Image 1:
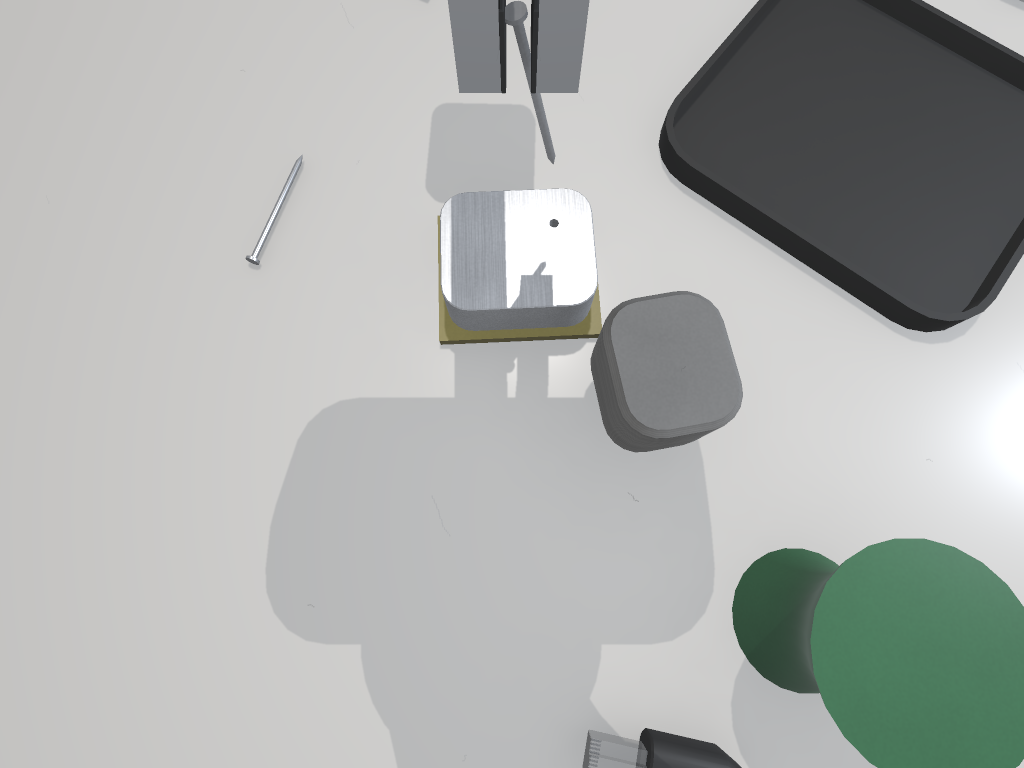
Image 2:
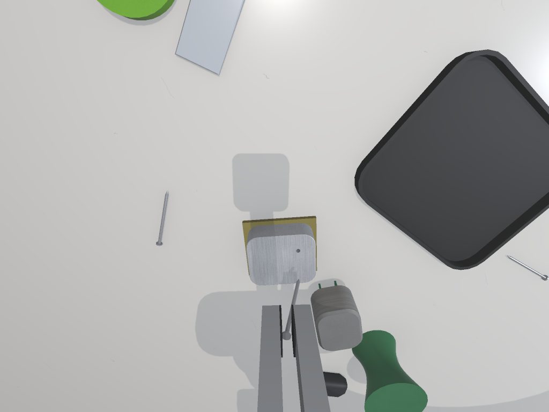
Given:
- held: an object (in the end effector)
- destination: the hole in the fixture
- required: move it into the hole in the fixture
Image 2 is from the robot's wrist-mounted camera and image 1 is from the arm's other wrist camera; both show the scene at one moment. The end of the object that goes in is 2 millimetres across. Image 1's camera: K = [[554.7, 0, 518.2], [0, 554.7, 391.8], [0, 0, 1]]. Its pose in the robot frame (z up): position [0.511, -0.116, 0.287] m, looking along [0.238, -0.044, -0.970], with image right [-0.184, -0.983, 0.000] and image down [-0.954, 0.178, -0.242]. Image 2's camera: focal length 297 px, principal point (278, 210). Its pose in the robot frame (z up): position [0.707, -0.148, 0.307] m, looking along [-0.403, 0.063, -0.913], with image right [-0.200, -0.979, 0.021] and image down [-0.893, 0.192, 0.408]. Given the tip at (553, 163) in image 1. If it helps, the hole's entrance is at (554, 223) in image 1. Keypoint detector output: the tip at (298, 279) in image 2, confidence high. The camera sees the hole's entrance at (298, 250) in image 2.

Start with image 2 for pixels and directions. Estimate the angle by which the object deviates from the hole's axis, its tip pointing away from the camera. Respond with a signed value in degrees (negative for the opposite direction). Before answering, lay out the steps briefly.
Tip at (298, 279)
30 mm back along its center line: (290, 315)
If it were straight, that would be at (304, 316)
The difference has a component of 1.7 px closer to the camera
At about 1.54 px/mm, that's 1.7 / 1.54 = 1.1 mm
Its back end leans asin(1.1 / 30) = 2° that way, so its tip points farther from the camera
Final answer: 2

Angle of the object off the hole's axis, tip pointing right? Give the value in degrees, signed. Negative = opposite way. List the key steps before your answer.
Tip at (298, 279)
30 mm back along its center line: (290, 315)
If it were straight, that would be at (304, 316)
The difference has a component of 13.0 px left
At about 2.01 px/mm, that's 13.0 / 2.01 = 6.5 mm
Its back end leans asin(6.5 / 30) = 13° that way, so its tip points right
Final answer: 13

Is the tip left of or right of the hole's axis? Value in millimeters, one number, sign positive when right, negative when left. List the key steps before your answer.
Tip at (298, 279), hole at (298, 250)
Gap along the axis ≈ 29.7 mm
Pushed straight in, it lands at (295, 252)
Its miss has a component of 3.2 px left
Scale that way ≈ 1.47 px/mm
Offset = 3.2 / 1.47 = 2.2 mm
Final answer: -2.2

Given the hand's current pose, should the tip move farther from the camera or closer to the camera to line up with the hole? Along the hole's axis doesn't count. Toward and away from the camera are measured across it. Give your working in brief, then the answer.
Image 2: tip at (298, 279), hole at (298, 250)
Image 1: tip at (553, 163), hole at (554, 223)
Let g be the gap along the axis, d the offset away from image 2's camera, and s the offset to the right in image 2
s ≈ -2.2 mm
In image 2 it looks 16.4 mm out along the axis: 0.53 g + 0.85 d + 0.01 s = 16.4
In image 1 it looks 14.3 mm out along the axis: 0.52 g - 0.83 d + 0.21 s = 14.3
Solving: g = 29.7 mm, d = 0.8 mm
Final answer: Closer
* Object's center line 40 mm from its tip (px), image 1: (519, 27)
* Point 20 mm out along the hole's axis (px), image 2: (300, 268)
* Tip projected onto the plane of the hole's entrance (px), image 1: (547, 226)
